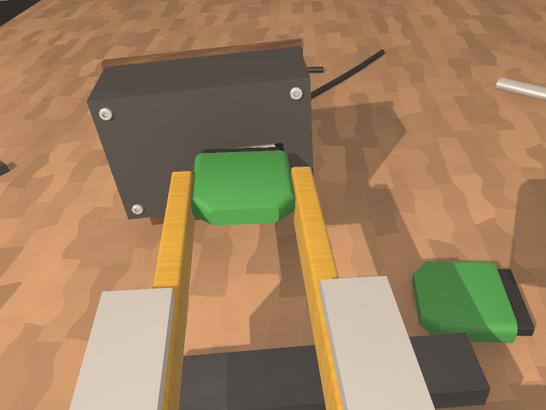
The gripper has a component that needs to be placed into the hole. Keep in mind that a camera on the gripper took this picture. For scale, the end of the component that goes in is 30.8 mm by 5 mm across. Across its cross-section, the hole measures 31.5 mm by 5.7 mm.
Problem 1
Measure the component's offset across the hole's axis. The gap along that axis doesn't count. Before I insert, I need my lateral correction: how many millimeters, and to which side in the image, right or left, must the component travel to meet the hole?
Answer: 1.4 mm, right
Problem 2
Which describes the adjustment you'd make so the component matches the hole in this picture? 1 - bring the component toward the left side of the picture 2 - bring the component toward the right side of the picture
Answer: 2
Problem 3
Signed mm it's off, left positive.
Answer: 1.4 mm
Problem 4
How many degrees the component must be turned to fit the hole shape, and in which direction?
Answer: 5° counterclockwise
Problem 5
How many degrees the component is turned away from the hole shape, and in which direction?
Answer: 5° clockwise
